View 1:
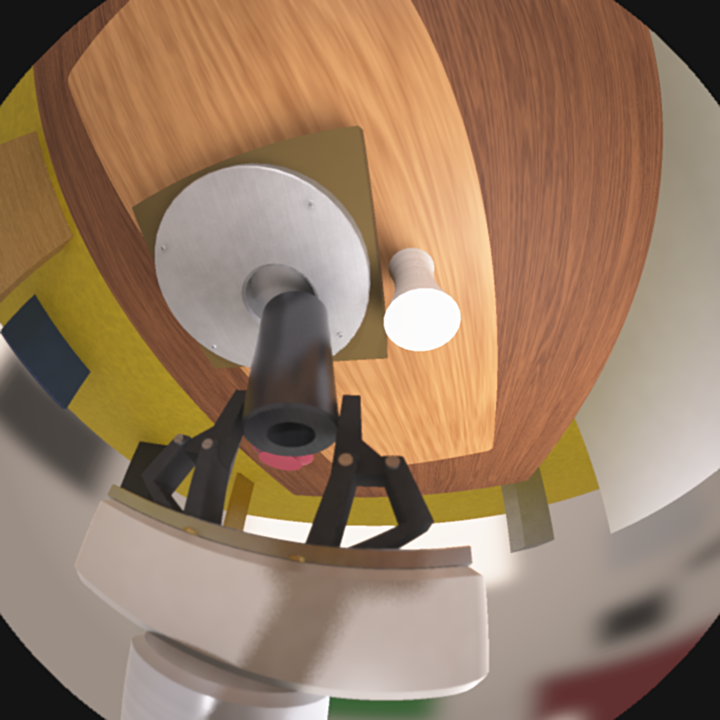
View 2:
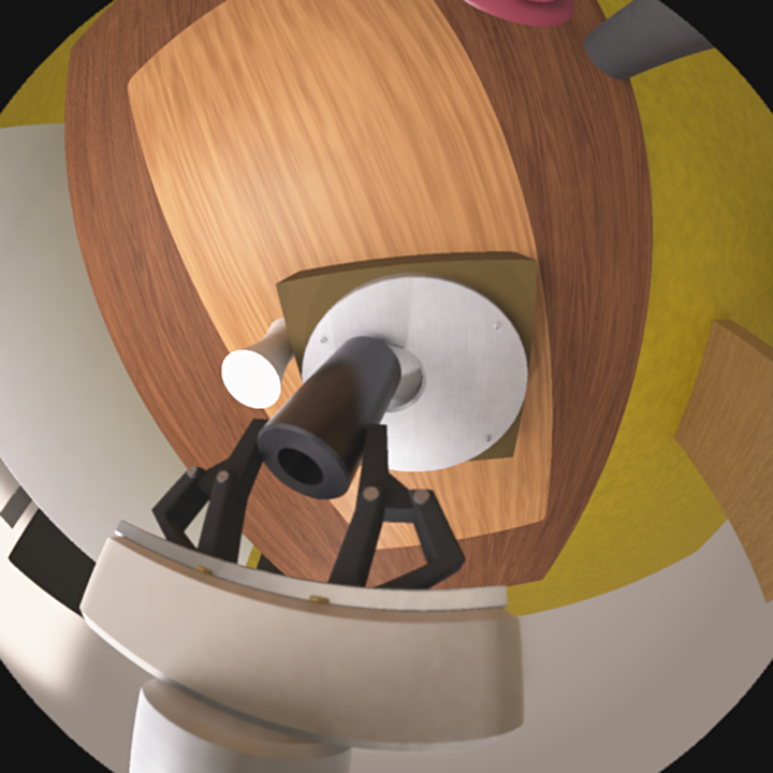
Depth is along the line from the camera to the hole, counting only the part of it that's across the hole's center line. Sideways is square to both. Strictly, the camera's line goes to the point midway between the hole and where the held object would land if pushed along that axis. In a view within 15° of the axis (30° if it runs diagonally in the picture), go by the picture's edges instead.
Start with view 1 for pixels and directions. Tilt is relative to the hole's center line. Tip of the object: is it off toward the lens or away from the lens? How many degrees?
Away from the lens, 6°
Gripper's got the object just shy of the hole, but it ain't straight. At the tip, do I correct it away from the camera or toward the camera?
Toward
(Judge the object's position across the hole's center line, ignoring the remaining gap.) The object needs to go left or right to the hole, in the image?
Left
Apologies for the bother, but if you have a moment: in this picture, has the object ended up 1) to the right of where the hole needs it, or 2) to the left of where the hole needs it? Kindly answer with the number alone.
1
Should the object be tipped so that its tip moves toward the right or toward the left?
Its tip should move toward the right.
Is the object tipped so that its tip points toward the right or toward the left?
Its tip points toward the left.
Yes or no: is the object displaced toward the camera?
No
